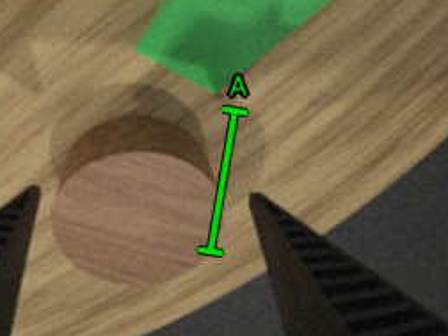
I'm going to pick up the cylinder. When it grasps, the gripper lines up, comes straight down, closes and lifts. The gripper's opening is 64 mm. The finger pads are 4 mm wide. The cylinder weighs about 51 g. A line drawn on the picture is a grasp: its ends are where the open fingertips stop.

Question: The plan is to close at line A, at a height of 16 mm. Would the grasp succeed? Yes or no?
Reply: No
